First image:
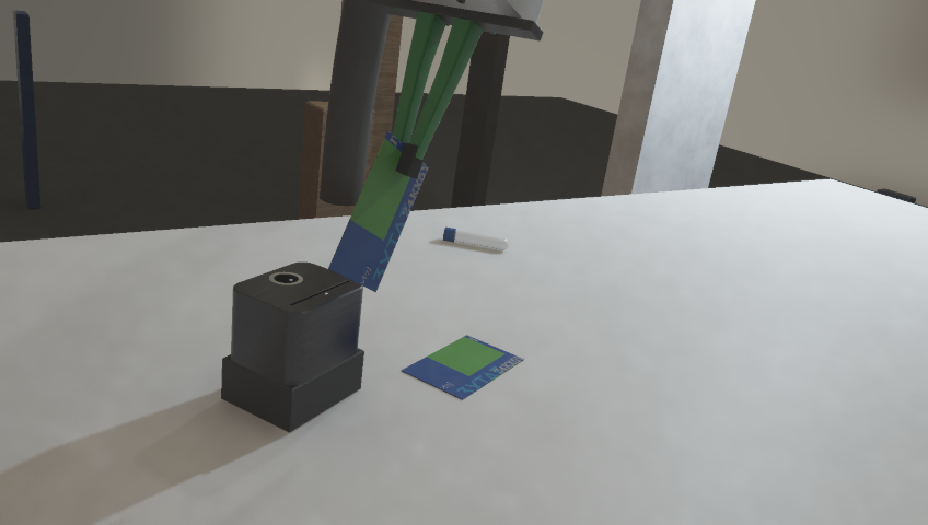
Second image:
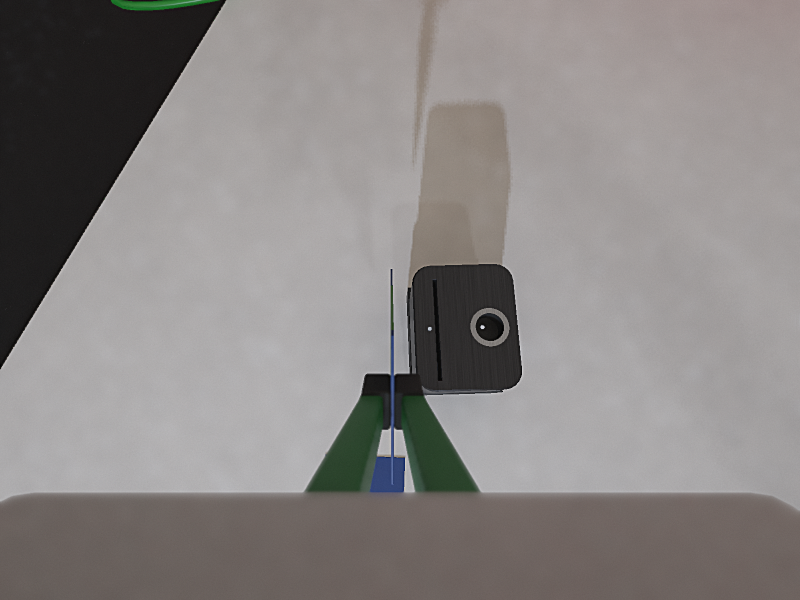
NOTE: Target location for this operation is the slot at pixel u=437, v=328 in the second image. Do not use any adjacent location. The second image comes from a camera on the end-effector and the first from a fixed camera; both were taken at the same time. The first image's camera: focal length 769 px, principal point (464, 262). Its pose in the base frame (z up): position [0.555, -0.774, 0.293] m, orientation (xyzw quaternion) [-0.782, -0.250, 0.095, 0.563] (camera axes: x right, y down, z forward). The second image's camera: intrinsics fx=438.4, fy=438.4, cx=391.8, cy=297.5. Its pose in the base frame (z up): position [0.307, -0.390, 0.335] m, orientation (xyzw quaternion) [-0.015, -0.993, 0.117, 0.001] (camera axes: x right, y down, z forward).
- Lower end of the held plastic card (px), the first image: (353, 281)
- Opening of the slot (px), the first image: (321, 292)
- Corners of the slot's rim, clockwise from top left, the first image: (289, 304), (347, 280), (349, 281), (292, 305)
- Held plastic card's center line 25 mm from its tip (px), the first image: (369, 242)
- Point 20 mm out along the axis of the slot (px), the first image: (323, 261)
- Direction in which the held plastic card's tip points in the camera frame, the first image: [-0.37, 0.92, -0.12]
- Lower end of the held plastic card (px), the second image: (391, 320)
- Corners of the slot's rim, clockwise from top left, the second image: (432, 280), (436, 280), (441, 379), (438, 379)
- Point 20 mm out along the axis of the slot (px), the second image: (441, 321)
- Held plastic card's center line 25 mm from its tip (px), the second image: (391, 340)
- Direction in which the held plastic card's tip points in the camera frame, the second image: [-0.01, -0.30, 0.96]
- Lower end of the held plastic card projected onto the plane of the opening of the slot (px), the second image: (391, 326)
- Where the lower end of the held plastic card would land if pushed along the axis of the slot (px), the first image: (351, 305)

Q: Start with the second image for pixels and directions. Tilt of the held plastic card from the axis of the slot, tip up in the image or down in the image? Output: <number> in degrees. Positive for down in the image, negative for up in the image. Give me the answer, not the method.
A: -31

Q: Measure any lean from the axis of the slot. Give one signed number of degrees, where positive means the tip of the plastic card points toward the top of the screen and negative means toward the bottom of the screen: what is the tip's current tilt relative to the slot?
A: 31

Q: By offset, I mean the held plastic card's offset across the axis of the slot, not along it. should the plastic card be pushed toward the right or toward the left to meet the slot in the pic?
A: toward the right

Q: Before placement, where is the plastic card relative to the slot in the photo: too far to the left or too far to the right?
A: It's too far to the left.

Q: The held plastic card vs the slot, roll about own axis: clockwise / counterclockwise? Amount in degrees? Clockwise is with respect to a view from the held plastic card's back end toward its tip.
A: 2° clockwise

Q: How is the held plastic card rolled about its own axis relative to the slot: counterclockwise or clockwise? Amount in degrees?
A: 2° clockwise

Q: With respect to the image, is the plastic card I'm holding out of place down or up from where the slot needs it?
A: up

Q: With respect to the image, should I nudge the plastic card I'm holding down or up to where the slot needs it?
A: down

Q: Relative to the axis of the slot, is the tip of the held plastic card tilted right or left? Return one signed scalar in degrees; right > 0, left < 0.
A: 0
